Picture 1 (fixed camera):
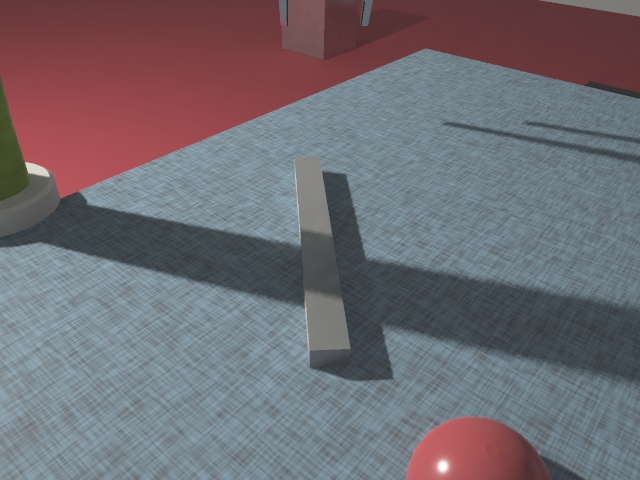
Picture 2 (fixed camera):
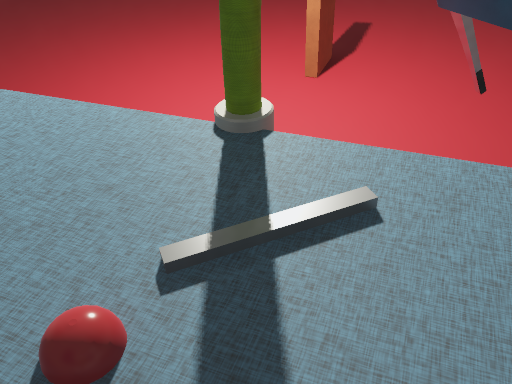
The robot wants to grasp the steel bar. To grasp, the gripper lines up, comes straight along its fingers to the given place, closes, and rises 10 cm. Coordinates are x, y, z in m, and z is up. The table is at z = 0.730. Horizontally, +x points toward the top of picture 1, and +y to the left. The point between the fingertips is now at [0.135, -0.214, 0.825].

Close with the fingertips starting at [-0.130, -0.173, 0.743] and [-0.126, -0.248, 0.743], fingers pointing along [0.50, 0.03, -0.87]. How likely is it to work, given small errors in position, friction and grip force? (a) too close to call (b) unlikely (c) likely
a
